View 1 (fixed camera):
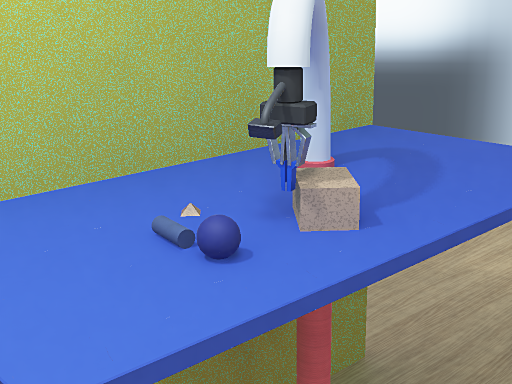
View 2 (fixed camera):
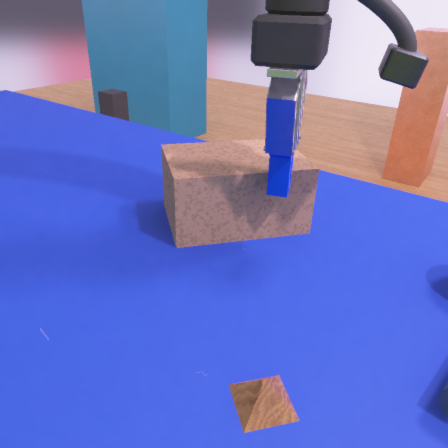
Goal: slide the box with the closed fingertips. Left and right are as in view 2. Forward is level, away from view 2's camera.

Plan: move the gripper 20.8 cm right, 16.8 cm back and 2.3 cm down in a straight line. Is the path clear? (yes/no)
yes
